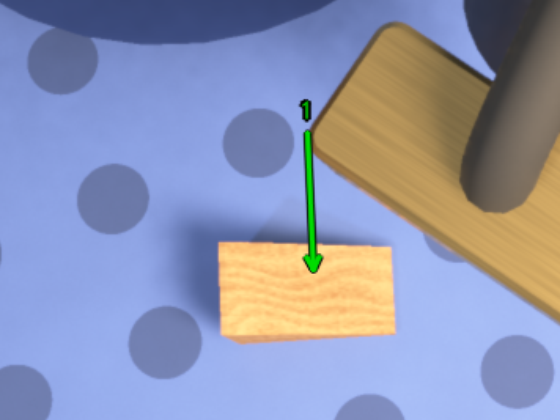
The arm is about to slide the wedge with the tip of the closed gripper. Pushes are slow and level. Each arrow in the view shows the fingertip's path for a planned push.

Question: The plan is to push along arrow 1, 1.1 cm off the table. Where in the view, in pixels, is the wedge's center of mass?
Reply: (290, 293)

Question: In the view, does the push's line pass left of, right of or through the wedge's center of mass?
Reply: Right of it

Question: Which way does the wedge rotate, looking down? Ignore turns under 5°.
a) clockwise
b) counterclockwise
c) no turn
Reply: a
